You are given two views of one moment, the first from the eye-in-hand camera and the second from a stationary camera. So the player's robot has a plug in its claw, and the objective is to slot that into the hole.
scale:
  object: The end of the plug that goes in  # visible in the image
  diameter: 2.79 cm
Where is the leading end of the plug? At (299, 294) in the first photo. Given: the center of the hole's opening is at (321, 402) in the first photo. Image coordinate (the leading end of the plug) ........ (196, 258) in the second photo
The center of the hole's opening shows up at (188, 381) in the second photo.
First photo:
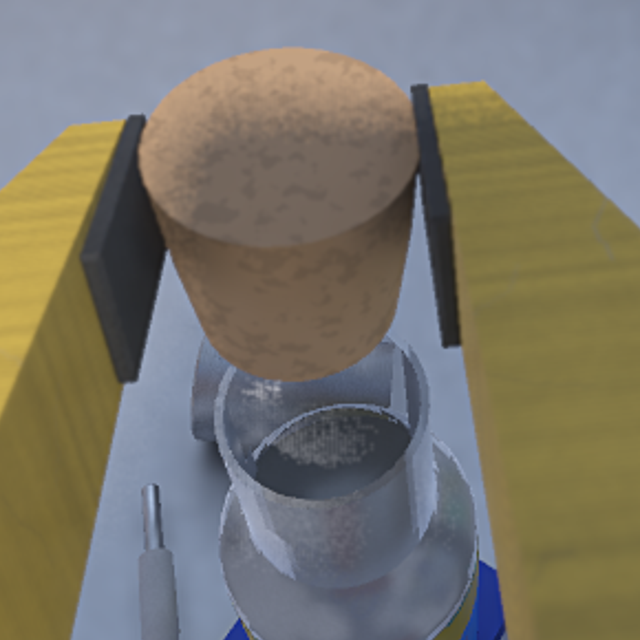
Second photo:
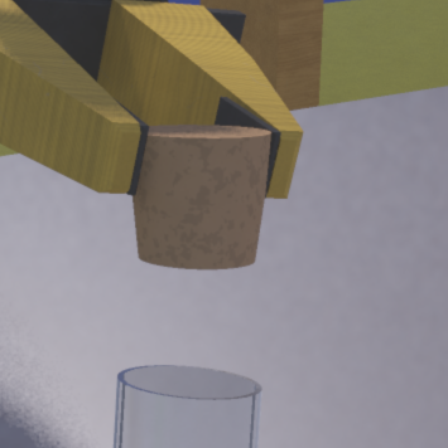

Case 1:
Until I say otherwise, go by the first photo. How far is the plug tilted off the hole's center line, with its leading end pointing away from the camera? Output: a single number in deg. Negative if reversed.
-1.1
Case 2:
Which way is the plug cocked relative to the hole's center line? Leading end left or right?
Left
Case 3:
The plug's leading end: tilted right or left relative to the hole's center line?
Left
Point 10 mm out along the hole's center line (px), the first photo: (314, 366)
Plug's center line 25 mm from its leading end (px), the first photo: (283, 153)
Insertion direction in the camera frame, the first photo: [0.05, 0.70, 0.71]
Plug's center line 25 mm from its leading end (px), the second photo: (199, 142)
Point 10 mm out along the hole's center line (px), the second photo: (191, 336)
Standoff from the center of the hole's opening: 27 mm
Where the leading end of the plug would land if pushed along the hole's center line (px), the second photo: (188, 381)
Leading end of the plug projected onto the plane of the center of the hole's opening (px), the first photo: (322, 402)
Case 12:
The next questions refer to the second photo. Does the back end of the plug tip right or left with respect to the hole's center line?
Left
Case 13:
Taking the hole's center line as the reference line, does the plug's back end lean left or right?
Left
